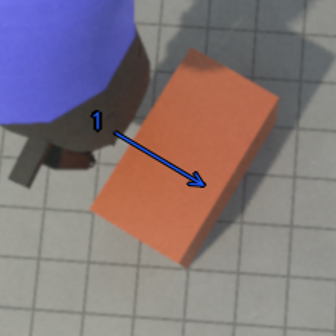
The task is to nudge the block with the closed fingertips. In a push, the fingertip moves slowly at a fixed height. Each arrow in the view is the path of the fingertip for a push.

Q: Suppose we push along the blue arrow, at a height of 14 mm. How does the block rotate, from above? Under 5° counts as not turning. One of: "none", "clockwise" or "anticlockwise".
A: anticlockwise
